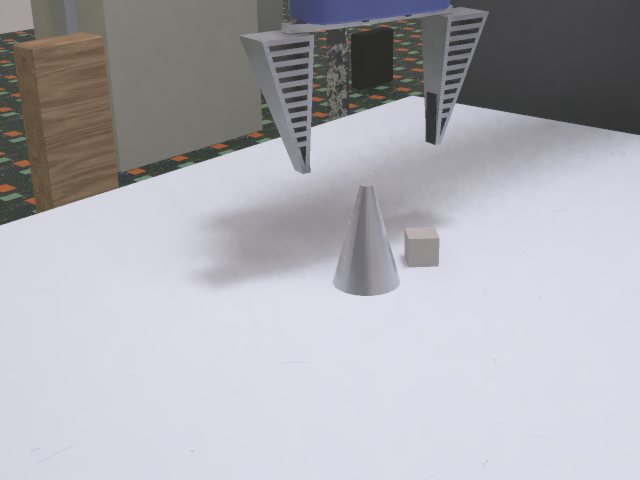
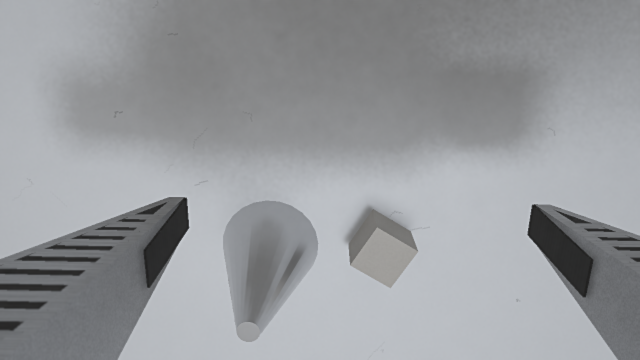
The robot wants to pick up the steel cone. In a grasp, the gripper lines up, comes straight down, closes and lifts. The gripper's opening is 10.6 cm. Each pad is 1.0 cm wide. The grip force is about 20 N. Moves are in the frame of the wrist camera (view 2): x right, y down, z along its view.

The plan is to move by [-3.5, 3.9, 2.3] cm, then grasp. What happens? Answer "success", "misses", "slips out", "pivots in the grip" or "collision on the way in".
success

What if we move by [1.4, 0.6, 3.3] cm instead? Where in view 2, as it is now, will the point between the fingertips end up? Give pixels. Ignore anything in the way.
[390, 224]

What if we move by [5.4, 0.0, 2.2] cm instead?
[505, 211]
